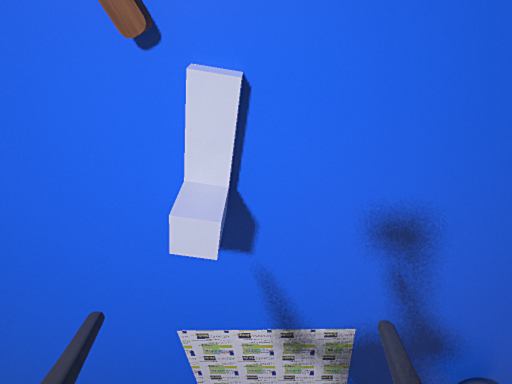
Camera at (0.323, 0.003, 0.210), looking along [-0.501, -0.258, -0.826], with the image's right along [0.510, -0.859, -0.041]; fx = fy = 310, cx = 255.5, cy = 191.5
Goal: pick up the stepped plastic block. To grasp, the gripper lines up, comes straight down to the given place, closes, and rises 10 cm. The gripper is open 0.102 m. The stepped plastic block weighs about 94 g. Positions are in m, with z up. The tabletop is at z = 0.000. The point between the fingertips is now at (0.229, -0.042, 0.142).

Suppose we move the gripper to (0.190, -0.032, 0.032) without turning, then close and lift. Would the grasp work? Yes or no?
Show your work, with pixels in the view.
Open fingertips: (143, 202) and (284, 205)
Their height above the table: 0.032 m
Way in: clear.
The fingers overlap it by 0.023 m from their tips.
Width at the pads: 0.034 m
Once gripped, the pads press on it about 5° from head-on.
Weight: about 94 g
Center of mass: (205, 184), 0.008 m horizontally from the middle of where it's gripped
The pads can hold that.
Answer: Yes

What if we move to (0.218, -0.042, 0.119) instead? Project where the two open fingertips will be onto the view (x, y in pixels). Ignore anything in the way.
(119, 283) and (345, 289)

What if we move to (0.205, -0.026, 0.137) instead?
(53, 320) and (301, 328)

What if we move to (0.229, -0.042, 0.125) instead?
(122, 279) and (366, 286)

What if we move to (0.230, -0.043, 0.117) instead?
(131, 264) and (364, 271)
